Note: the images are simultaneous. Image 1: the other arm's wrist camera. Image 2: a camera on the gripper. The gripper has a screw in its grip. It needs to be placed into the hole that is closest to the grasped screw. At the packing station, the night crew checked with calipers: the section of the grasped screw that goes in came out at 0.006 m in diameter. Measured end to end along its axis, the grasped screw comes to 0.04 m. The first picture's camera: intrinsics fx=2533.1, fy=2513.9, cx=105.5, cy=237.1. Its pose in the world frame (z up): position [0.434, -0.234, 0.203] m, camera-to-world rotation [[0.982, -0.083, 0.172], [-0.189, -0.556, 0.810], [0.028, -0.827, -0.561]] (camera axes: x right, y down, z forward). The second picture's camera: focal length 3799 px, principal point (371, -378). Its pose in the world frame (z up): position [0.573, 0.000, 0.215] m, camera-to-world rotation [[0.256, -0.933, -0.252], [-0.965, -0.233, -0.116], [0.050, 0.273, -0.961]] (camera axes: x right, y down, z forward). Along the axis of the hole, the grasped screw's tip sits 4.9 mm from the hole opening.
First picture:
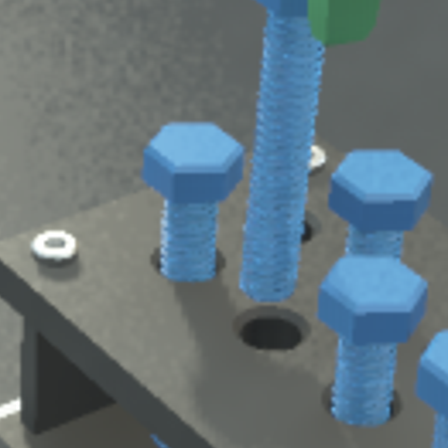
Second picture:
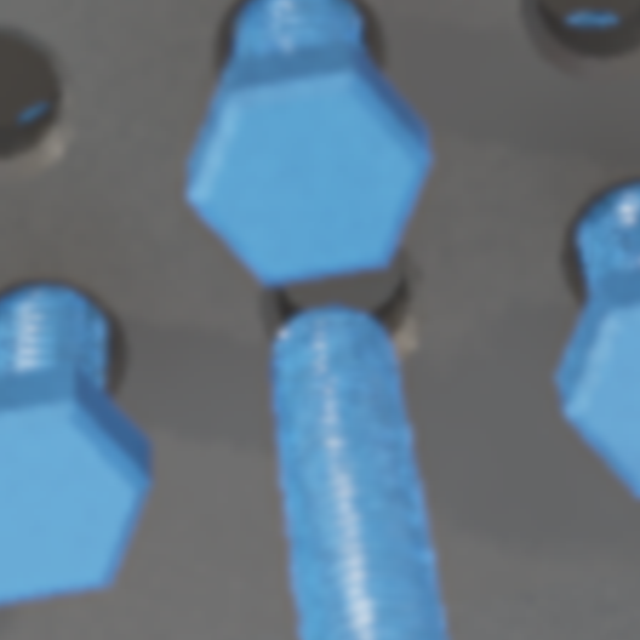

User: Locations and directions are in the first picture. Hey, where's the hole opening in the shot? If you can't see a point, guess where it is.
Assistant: (271, 328)
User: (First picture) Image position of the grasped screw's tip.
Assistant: (267, 287)
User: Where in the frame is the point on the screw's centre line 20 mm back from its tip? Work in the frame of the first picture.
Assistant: (285, 127)
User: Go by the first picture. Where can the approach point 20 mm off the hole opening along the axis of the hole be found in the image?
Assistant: (284, 168)
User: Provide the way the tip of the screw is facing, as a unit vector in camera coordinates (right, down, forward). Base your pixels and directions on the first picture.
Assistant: [-0.05, 0.82, 0.58]
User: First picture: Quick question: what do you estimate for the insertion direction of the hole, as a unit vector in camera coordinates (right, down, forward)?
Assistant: [-0.03, 0.83, 0.56]
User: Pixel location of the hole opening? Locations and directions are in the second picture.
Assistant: (344, 305)
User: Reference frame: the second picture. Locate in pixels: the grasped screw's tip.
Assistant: (332, 360)
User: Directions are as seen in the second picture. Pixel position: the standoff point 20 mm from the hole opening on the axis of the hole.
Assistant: (364, 510)
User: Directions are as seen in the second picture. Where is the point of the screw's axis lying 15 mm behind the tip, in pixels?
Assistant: (355, 514)
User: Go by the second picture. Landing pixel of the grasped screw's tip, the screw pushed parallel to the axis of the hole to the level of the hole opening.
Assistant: (328, 314)
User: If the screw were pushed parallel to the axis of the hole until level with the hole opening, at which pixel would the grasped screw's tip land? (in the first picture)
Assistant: (264, 325)
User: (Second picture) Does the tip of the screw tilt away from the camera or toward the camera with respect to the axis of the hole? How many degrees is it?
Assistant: 1 degree away
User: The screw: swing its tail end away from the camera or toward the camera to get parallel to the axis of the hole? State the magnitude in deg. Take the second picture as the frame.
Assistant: 1 degree away
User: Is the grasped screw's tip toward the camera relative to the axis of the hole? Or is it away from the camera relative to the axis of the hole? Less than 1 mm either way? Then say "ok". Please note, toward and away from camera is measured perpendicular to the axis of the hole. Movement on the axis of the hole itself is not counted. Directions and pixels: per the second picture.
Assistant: ok
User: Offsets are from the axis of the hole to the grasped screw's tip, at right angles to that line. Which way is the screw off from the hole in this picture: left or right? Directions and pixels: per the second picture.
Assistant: left
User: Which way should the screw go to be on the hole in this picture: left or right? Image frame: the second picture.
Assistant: right
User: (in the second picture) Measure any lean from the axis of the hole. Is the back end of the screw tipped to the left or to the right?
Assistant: right
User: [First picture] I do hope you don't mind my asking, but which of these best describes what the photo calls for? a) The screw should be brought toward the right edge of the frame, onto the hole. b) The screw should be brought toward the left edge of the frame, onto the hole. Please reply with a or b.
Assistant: a
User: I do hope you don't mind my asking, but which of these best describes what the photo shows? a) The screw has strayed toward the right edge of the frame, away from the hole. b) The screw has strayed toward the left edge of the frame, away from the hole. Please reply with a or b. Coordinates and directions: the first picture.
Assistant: b
